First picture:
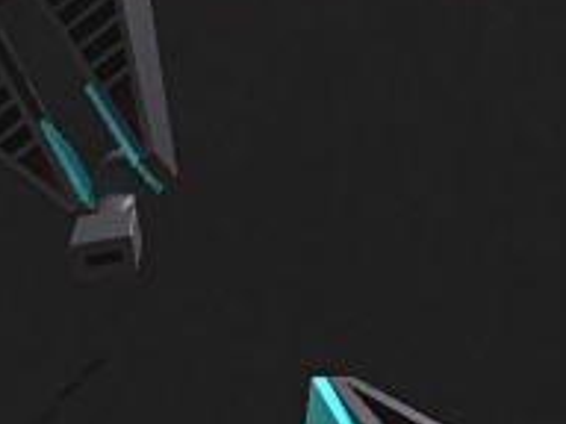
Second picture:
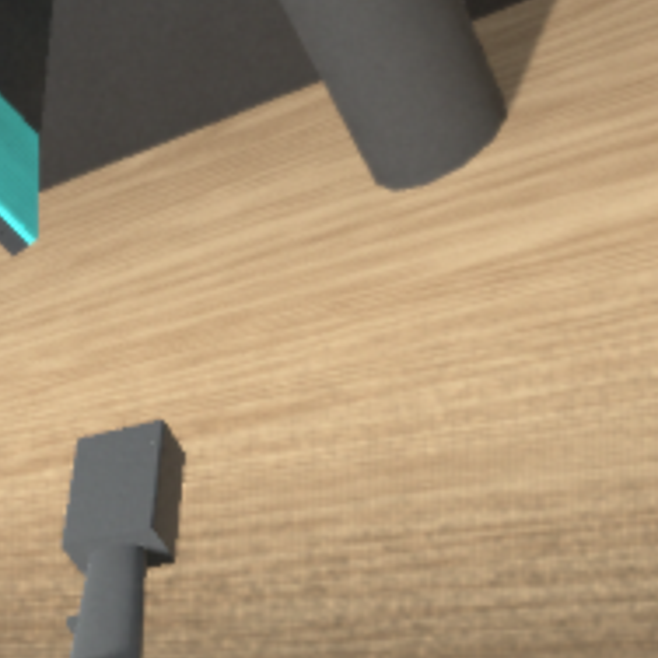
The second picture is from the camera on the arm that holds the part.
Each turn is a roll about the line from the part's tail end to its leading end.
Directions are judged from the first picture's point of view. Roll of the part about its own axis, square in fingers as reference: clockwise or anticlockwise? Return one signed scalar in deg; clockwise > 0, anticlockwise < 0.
+26.0
